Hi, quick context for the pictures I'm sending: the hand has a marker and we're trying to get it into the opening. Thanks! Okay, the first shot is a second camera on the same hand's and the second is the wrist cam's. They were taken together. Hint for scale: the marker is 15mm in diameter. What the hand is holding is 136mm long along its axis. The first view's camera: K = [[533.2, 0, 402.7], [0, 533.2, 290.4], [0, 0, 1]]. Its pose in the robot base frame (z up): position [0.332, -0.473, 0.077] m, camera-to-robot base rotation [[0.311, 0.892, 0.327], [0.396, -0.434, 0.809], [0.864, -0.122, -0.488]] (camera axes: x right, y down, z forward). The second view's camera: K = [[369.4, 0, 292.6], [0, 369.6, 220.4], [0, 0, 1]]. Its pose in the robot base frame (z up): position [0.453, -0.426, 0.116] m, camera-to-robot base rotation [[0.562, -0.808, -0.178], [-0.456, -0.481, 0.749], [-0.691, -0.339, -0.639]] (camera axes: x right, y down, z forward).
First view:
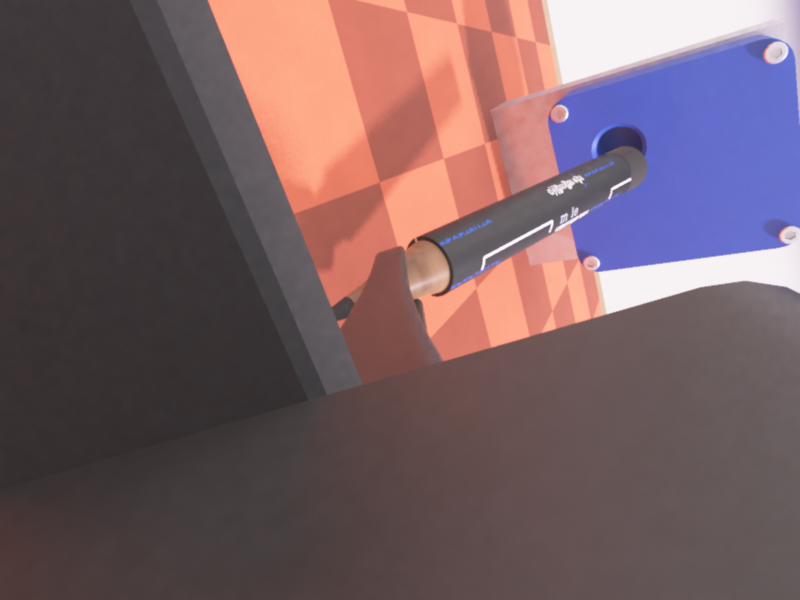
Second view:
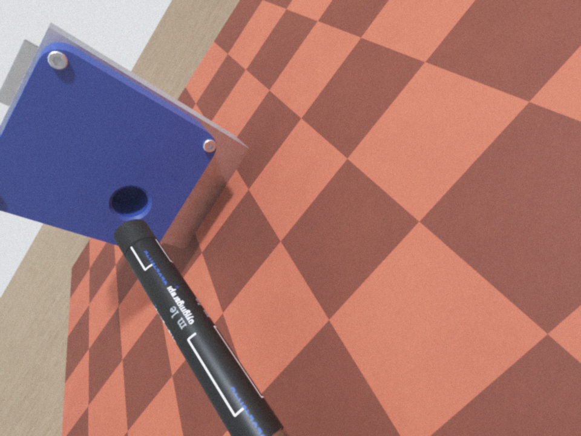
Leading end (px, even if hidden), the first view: (626, 167)
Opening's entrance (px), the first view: (618, 149)
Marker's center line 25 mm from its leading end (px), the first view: (592, 184)
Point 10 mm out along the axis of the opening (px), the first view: (616, 155)
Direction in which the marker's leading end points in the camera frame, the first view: [0.70, -0.37, 0.61]
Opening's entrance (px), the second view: (130, 203)
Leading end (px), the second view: (130, 230)
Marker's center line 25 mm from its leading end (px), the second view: (155, 269)
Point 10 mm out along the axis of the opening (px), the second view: (133, 212)
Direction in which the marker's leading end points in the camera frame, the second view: [-0.62, -0.64, 0.46]
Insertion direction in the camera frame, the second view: [-0.46, -0.48, 0.75]
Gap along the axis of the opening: 31.8 mm
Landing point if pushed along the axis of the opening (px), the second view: (122, 199)
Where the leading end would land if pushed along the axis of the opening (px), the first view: (631, 147)
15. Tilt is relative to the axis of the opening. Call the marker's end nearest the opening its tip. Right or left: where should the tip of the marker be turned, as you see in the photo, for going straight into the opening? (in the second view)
right
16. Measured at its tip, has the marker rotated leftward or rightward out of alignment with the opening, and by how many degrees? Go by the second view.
Leftward, 13°
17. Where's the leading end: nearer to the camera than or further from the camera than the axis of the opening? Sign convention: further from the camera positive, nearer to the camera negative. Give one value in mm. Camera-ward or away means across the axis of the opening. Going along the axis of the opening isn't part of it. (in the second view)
-3.4
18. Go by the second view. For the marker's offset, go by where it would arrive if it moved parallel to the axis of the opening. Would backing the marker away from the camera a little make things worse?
No
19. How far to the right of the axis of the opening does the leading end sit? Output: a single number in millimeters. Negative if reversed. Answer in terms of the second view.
-3.3
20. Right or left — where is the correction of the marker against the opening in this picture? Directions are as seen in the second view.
Right
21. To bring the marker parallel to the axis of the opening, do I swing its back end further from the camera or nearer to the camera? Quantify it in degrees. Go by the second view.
17° nearer
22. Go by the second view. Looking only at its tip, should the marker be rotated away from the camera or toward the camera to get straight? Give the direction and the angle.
Away from the camera, 17°
